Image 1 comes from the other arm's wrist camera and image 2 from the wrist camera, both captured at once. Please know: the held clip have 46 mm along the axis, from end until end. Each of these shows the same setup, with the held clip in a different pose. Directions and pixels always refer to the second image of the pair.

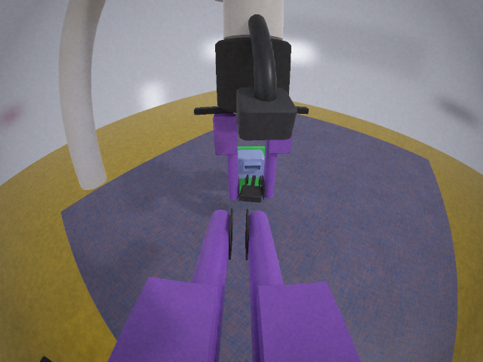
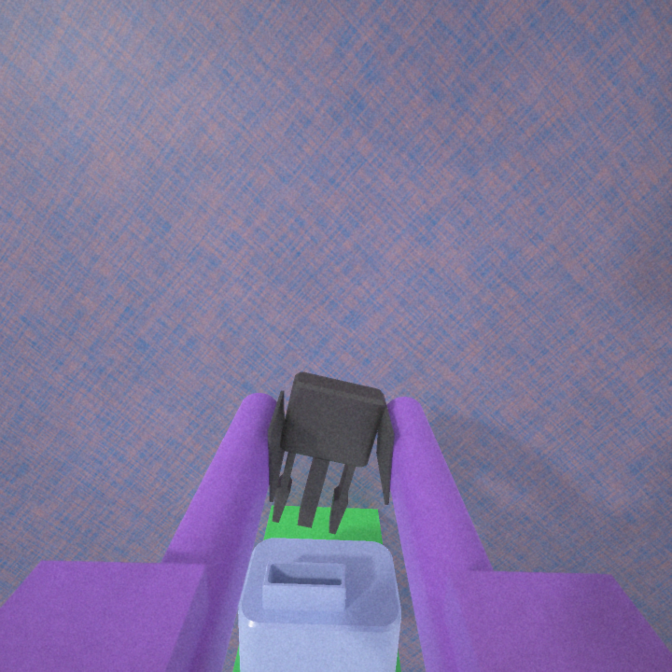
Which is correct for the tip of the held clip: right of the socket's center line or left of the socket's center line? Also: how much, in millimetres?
0.6 mm left

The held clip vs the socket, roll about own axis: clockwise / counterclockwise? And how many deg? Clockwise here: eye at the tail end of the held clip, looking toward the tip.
0°

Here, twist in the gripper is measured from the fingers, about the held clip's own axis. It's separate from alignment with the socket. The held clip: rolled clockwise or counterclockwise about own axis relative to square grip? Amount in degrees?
0°

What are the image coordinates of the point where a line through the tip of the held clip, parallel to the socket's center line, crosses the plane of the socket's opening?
(304, 559)

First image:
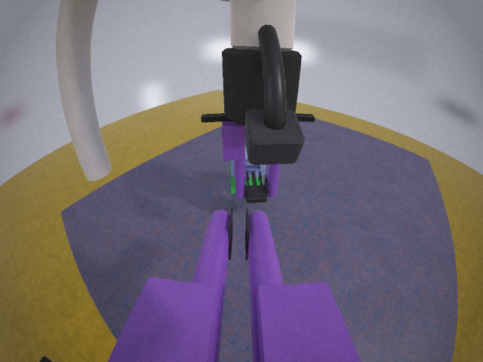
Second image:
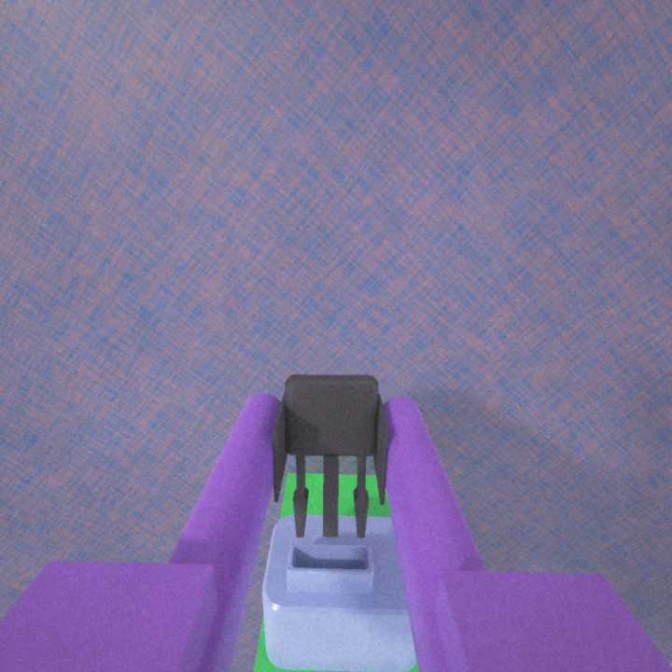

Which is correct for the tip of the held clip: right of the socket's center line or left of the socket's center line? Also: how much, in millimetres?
0.2 mm left

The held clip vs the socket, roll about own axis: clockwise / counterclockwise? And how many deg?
0°

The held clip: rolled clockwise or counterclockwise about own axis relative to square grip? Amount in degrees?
0°

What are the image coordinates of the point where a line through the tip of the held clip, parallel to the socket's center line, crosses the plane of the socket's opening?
(330, 548)
